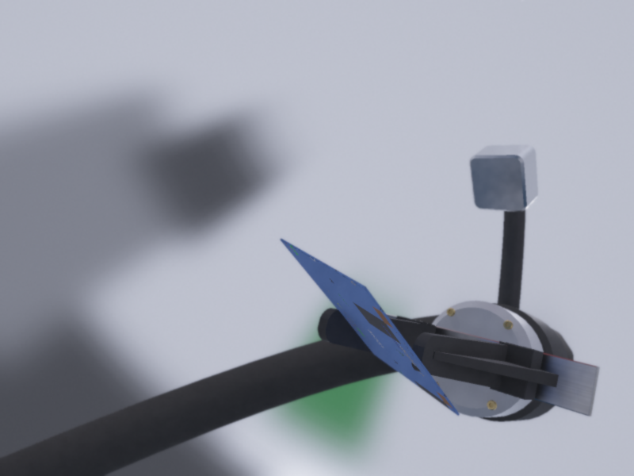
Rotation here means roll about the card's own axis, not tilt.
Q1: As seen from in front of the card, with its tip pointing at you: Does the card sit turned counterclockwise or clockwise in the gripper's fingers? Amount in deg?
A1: clockwise, 17°

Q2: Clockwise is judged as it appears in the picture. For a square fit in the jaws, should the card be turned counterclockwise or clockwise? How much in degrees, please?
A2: counterclockwise, 17°

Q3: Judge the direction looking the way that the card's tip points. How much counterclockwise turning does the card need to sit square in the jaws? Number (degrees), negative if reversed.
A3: -17
